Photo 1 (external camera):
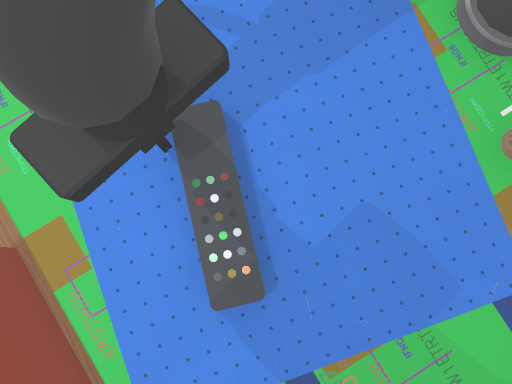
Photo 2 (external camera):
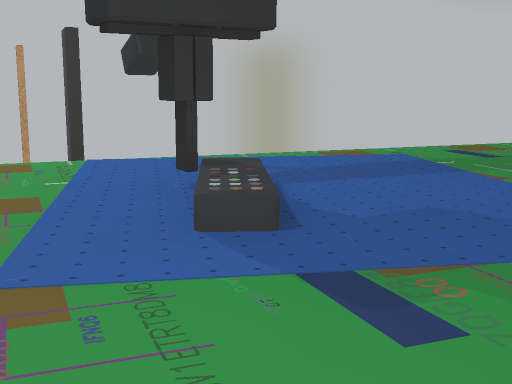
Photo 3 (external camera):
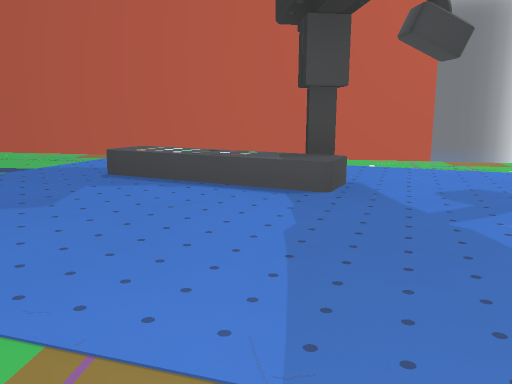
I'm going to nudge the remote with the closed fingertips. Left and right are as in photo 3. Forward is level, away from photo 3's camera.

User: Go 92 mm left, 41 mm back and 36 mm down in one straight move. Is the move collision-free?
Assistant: No.
